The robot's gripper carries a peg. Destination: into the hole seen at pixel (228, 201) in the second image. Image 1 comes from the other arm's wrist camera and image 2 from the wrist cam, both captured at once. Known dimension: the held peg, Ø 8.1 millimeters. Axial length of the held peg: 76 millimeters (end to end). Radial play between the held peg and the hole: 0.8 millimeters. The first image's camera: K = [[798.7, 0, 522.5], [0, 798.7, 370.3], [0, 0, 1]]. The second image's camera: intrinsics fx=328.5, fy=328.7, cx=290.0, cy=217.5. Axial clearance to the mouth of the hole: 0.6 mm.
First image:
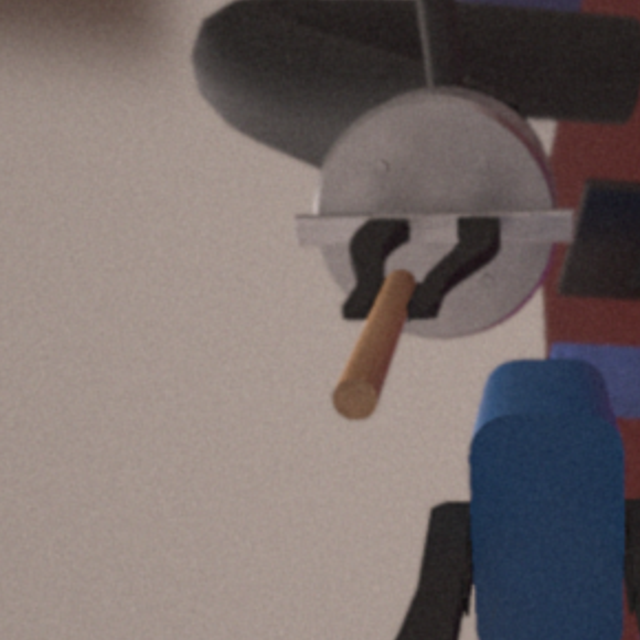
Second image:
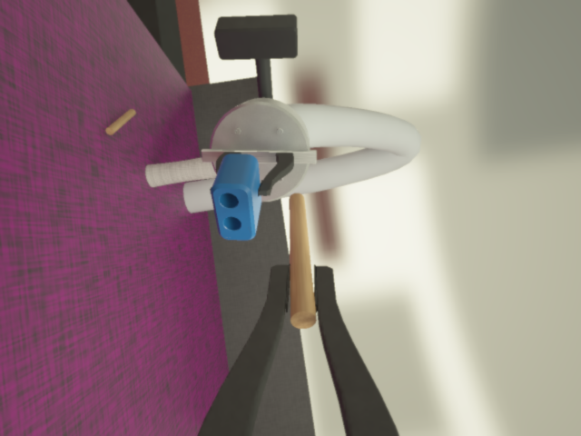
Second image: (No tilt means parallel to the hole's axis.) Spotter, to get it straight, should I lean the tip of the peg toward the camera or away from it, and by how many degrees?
Toward the camera, 7.4°
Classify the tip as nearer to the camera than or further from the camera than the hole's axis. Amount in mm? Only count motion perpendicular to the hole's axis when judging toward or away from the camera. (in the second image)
9 mm nearer
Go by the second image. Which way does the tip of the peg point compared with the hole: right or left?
Left
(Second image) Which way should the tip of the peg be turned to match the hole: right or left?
Right
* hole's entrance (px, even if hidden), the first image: (553, 409)
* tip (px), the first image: (354, 400)
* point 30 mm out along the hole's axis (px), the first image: (551, 365)
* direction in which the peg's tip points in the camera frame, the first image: [0.03, 0.37, -0.93]
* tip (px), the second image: (296, 199)
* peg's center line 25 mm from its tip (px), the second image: (298, 228)
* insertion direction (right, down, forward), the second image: [0.04, -0.64, 0.77]
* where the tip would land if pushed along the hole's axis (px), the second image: (296, 199)
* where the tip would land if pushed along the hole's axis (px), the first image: (354, 401)
